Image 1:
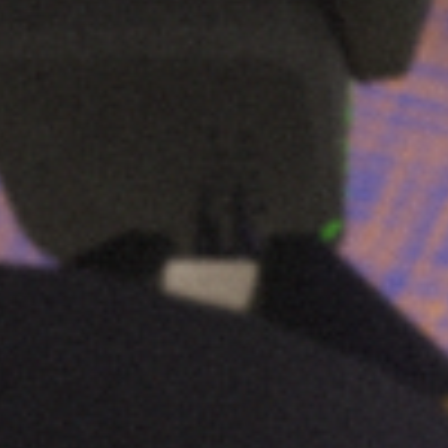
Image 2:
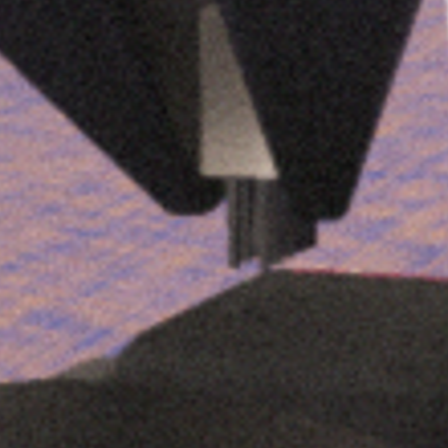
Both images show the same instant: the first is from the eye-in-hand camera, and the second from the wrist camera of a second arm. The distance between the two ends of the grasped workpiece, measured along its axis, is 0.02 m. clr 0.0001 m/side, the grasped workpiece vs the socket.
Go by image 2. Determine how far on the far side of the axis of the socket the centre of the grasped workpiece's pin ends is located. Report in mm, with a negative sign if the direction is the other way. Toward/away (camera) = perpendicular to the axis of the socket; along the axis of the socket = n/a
+0.1
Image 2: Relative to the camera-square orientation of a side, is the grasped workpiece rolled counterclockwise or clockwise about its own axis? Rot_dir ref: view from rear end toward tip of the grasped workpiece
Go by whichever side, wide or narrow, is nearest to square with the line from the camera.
Clockwise
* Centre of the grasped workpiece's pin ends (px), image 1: x=231, y=220
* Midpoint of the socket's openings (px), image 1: x=234, y=174
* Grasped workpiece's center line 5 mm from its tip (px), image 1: x=226, y=280
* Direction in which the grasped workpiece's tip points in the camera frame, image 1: [0.00, -0.85, 0.52]
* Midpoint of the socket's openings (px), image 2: x=275, y=305
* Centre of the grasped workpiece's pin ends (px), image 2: x=274, y=256
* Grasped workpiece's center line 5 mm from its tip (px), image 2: x=273, y=194
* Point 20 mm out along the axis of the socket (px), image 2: x=272, y=54
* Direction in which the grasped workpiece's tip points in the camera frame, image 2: [-0.02, 0.97, 0.23]
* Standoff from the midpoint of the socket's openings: 3.9 mm
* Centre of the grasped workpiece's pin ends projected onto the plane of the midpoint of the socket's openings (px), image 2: x=275, y=305
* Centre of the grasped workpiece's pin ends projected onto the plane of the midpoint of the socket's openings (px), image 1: x=235, y=175
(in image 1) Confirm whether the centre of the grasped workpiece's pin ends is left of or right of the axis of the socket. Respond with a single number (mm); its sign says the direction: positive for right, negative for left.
0.0
